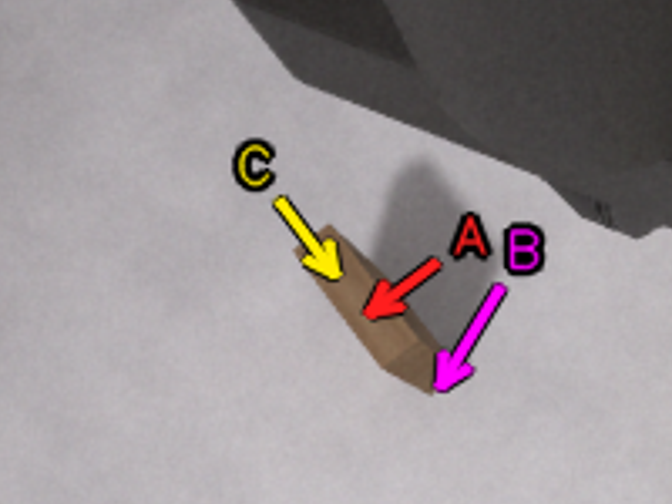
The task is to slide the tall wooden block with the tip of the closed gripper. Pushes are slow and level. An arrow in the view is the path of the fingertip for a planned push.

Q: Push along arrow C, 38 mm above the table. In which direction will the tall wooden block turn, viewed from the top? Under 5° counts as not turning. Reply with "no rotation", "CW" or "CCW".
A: no rotation
